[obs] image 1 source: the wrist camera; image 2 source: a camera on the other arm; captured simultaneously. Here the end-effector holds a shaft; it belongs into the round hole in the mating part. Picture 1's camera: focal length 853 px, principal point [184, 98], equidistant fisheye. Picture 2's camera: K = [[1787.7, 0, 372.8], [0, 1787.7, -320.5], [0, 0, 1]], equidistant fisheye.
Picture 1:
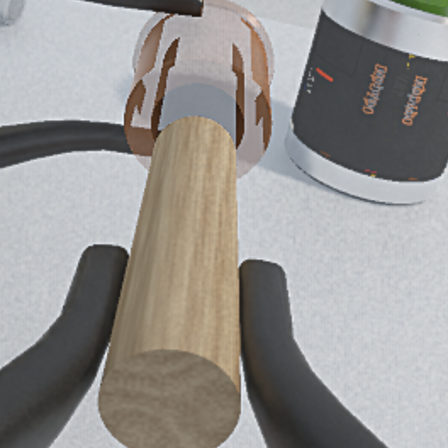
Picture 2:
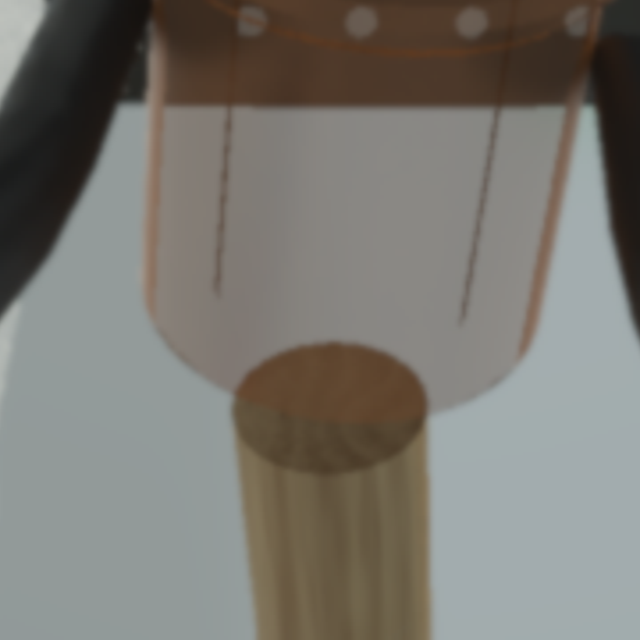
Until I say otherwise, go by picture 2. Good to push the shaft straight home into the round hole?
Not yet. Swing the shaft's tail end 7.4° to the left, pivoting on its leading end. Then guide it straight in.
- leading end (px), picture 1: [194, 155]
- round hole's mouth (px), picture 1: [197, 126]
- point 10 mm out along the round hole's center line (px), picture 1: [194, 152]
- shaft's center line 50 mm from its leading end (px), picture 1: [178, 311]
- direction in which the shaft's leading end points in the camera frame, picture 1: [0.05, -0.30, 0.95]
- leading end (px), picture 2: [329, 405]
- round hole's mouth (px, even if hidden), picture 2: [341, 288]
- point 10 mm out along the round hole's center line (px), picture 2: [329, 392]
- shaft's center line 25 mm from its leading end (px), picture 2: [343, 622]
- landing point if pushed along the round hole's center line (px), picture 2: [343, 288]
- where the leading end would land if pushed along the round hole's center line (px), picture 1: [197, 125]

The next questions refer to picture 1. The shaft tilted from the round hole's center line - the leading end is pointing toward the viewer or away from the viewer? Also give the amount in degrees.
away, 7.4°
